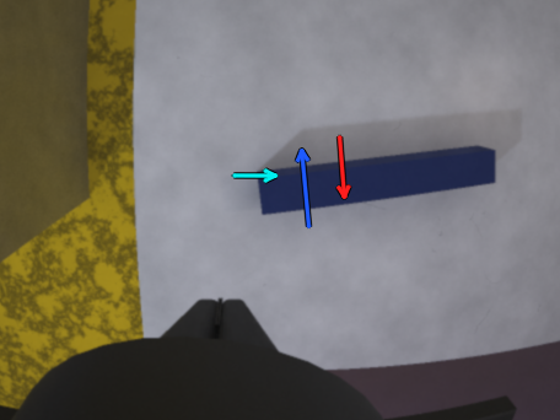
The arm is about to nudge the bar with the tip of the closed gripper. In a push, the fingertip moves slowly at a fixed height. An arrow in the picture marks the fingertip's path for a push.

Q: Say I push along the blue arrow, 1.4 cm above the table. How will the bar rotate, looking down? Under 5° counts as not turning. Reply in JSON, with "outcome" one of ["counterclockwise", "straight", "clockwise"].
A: {"outcome": "clockwise"}
